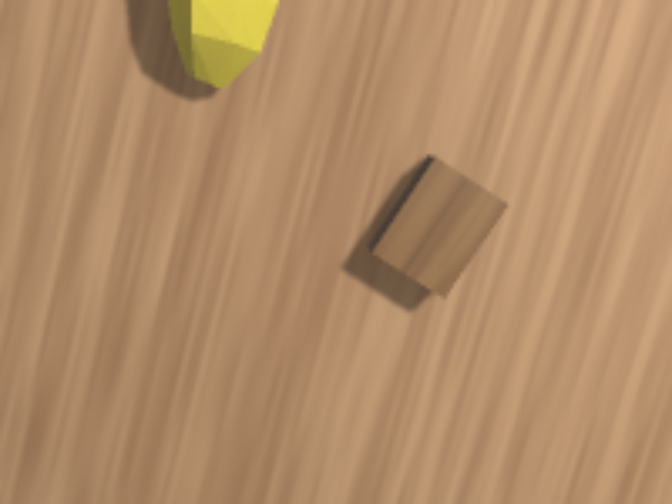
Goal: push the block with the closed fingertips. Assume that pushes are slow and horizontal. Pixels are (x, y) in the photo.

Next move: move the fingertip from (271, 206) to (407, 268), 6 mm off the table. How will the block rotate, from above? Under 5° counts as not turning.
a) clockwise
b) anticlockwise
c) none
b
